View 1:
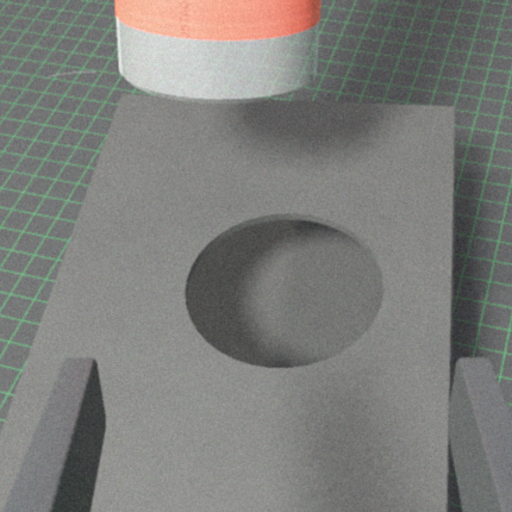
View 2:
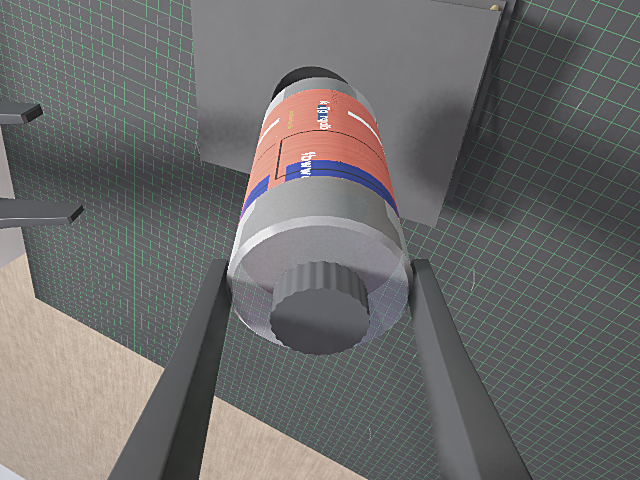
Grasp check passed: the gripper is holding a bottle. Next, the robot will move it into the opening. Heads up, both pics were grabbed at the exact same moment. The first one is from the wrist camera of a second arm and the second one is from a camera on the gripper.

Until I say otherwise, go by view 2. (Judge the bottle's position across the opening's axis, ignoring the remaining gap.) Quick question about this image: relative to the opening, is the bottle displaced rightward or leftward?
It's displaced rightward.
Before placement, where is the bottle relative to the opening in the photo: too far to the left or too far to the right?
It's too far to the right.
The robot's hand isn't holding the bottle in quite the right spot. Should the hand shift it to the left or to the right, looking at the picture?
It should shift it to the left.
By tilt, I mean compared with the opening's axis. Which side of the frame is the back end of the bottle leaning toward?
Right
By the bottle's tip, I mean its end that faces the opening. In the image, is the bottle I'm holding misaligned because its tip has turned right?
No
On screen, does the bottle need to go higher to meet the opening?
No
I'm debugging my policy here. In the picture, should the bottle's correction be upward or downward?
Downward
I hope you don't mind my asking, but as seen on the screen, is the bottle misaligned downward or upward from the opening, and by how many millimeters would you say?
Upward, 18 mm
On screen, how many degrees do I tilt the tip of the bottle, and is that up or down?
5°, down
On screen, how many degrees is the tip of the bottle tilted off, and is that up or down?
5°, up
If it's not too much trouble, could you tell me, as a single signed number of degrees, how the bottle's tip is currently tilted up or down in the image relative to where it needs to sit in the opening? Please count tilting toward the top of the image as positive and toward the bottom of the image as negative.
+5°
